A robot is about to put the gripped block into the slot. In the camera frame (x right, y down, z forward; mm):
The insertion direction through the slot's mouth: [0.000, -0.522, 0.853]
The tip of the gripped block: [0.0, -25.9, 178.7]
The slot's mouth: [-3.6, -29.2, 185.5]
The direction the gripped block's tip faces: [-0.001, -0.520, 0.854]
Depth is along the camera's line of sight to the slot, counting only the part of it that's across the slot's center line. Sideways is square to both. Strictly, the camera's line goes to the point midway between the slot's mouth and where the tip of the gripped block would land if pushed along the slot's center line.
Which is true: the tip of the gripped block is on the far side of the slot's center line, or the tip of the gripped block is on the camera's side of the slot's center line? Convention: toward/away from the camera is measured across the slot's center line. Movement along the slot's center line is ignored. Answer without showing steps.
Camera's side
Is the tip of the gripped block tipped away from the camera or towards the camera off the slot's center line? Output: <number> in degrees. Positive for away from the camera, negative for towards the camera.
0
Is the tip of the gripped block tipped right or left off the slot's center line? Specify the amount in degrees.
0°
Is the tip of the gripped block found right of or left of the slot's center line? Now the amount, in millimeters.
3.5 mm right
